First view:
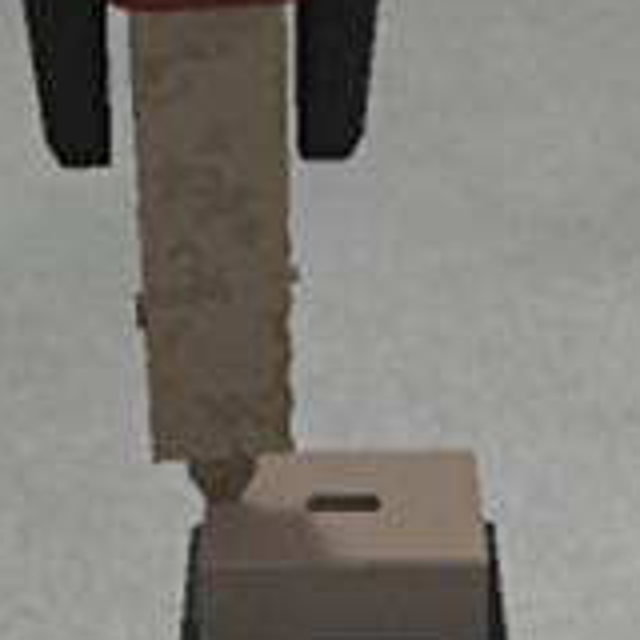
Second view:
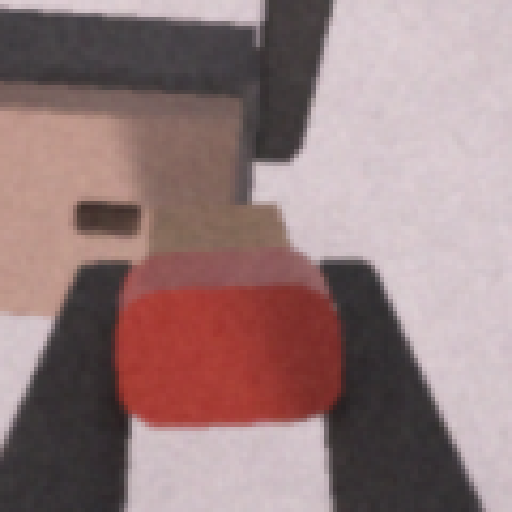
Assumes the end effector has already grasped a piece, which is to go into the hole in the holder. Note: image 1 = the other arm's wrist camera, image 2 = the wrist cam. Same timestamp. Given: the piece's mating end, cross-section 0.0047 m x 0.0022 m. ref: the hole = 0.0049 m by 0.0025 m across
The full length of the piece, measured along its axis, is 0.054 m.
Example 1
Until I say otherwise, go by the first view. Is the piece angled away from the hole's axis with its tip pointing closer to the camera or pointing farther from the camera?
farther
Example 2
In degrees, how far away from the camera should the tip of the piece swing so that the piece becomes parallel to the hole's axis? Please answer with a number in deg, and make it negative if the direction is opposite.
-12
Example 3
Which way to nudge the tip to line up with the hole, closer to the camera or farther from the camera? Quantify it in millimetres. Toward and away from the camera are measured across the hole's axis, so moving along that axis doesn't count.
closer, 0.7 mm
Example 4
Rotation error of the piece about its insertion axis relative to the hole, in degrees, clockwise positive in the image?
-7
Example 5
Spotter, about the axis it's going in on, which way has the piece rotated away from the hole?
Counterclockwise
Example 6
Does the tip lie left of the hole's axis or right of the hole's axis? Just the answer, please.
left
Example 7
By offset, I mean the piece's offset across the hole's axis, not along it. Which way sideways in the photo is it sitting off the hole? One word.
left
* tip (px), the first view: (223, 496)
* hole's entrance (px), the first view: (343, 502)
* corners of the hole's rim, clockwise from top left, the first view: (306, 494), (379, 493), (380, 510), (305, 511)
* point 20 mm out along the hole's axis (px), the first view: (340, 223)
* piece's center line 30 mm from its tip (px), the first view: (209, 109)
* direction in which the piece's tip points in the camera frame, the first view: [-0.02, 0.83, 0.55]
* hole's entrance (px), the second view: (107, 218)
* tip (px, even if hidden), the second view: (215, 233)
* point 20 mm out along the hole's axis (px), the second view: (97, 313)
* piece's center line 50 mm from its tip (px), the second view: (228, 343)
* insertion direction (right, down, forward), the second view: [0.00, -0.18, 0.98]
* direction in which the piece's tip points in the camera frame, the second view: [-0.01, 0.02, 1.00]
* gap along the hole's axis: 0.3 mm
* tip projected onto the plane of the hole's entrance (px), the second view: (215, 232)
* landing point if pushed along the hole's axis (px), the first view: (223, 500)
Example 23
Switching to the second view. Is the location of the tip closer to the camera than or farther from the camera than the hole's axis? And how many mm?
farther, 0.7 mm
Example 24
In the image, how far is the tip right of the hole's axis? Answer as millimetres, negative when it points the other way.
8.0
